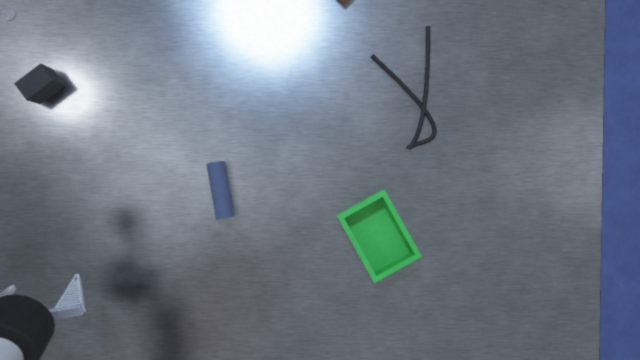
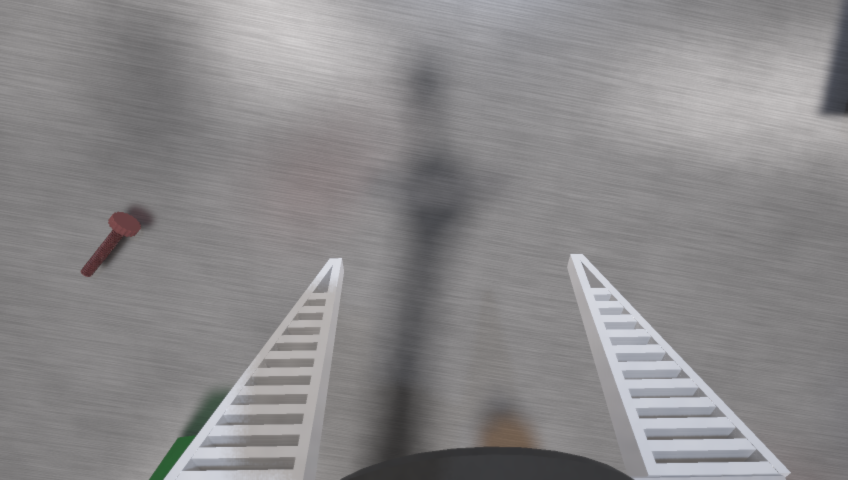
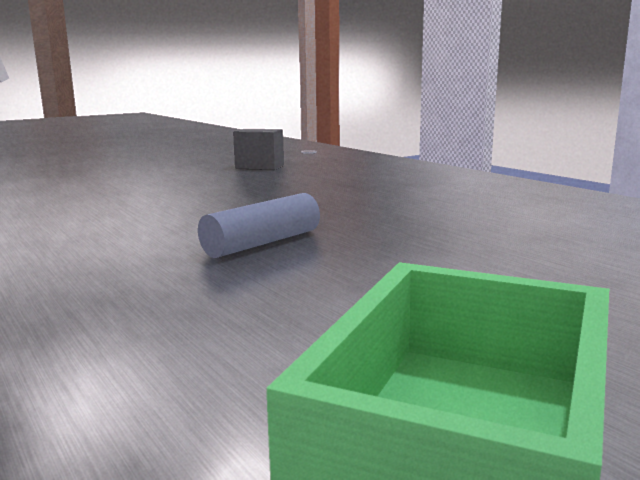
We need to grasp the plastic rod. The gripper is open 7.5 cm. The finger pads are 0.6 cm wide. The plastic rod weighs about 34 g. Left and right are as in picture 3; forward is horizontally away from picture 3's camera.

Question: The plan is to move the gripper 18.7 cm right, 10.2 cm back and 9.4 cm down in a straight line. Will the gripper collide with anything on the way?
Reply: Yes.
